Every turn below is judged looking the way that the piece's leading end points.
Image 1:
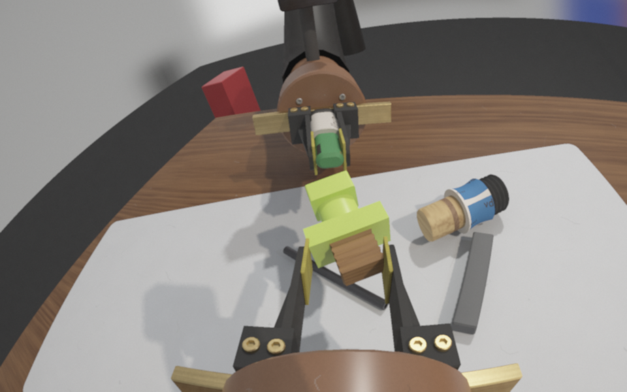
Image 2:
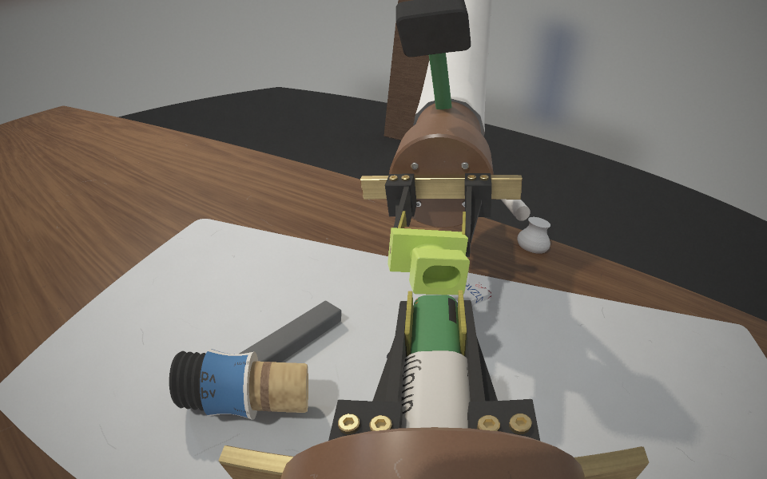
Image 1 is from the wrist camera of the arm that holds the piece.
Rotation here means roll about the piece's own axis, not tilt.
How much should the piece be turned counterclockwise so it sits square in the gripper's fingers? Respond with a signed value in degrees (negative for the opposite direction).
-8.3
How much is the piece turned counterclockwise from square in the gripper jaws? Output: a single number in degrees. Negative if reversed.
8.3
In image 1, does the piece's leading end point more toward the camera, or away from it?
away
